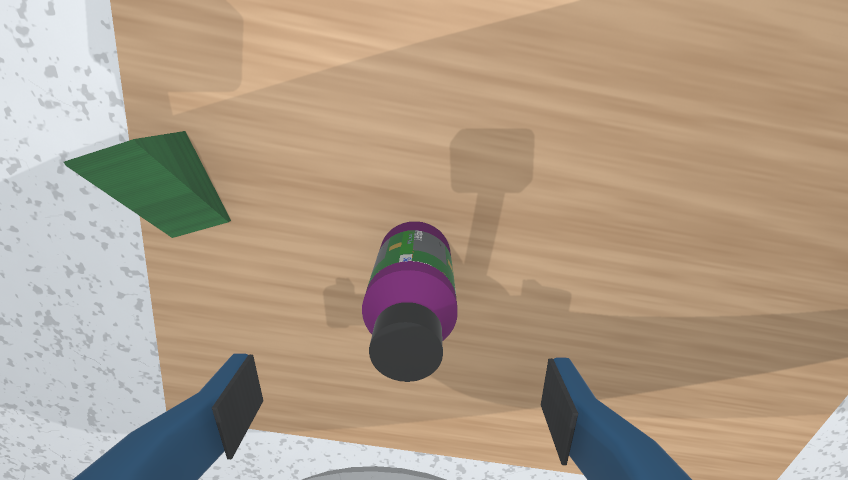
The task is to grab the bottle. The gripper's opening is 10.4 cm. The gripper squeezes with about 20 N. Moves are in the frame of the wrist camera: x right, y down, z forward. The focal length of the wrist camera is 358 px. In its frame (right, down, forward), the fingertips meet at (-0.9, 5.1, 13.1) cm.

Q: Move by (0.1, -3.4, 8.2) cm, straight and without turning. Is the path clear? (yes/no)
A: no

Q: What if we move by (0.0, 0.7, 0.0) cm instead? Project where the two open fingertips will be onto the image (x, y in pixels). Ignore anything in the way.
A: (259, 397) and (543, 401)

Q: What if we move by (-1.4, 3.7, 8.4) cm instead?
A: (300, 385) and (473, 387)

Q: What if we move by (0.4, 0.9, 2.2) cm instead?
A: (292, 378) and (536, 381)
